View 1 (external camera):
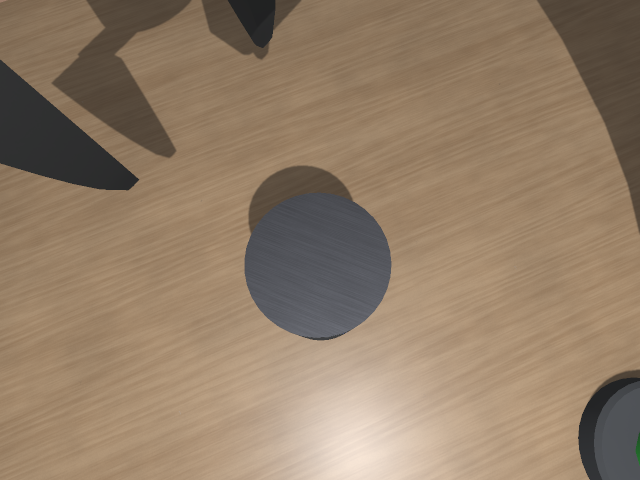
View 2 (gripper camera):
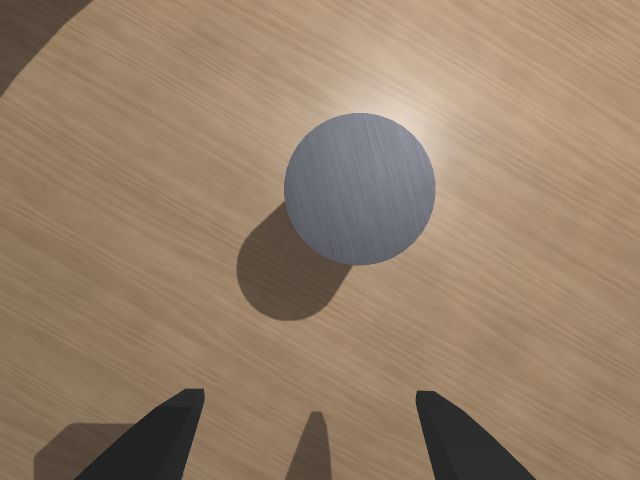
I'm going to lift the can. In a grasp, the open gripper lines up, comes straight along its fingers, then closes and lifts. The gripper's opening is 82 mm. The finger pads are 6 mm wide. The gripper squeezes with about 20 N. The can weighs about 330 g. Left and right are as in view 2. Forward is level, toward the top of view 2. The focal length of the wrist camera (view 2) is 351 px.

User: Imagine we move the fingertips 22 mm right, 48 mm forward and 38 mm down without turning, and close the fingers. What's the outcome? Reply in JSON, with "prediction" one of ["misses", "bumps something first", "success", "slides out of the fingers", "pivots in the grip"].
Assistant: {"prediction": "slides out of the fingers"}
